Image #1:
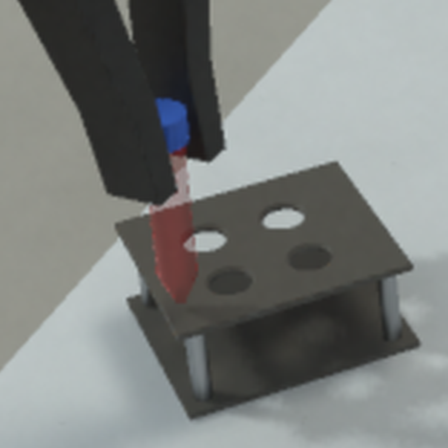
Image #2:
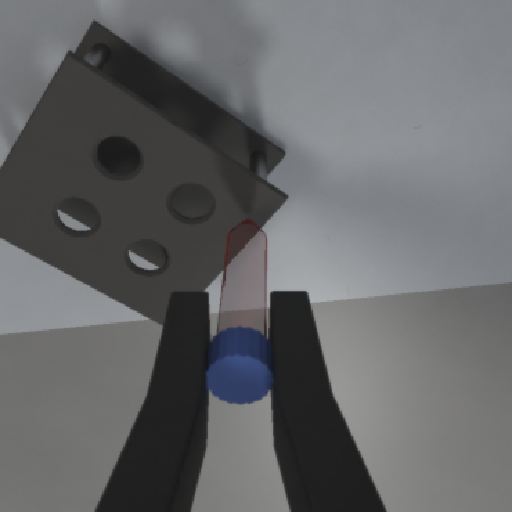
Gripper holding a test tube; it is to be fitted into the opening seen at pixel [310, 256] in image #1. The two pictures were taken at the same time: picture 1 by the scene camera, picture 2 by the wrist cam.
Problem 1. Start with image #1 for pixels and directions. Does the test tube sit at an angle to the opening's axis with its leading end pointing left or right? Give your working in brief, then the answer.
Leading end at [181, 301]
50 mm back along its center line: [161, 128]
If it were straight, that would be at [154, 127]
The difference has a component of 6.3 px right
At about 4.36 px/mm, that's 6.3 / 4.36 = 1.4 mm
Its back end leans asin(1.4 / 50) = 2° that way, so its leading end points left
Final answer: left
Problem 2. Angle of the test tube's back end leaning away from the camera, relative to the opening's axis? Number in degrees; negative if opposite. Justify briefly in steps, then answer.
Leading end at [181, 301]
50 mm back along its center line: [161, 128]
If it were straight, that would be at [154, 127]
The difference has a component of 1.8 px closer to the camera
At about 2.2 px/mm, that's 1.8 / 2.2 = 0.8 mm
Its back end leans asin(0.8 / 50) = 1° that way, so its leading end points farther from the camera
Final answer: -1
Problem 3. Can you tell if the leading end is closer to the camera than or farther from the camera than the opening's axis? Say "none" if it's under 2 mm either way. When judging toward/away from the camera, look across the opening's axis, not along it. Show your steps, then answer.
Image #1: leading end at [181, 301], opening at [310, 256]
Image #2: leading end at [248, 222], opening at [117, 158]
Let g be the gap along the axis, d the offset away from image #1's camera, and s the offset to the right in image #1
s ≈ -32.8 mm
In image #1 it looks -6.7 mm out along the axis: 0.83 g + 0.56 d + 0.02 s = -6.7
In image #2 it looks 1.7 mm out along the axis: 0.5 g + 0.79 d - 0.35 s = 1.7
Solving: g = 1.9 mm, d = -13.6 mm
Final answer: closer
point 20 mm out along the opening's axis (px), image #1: [302, 190]
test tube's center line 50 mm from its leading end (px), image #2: [240, 362]
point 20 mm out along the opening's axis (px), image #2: [99, 201]
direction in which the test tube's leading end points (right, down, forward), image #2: [0.04, -0.53, 0.85]
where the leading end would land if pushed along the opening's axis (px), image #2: [248, 218]
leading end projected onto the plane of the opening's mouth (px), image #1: [182, 307]
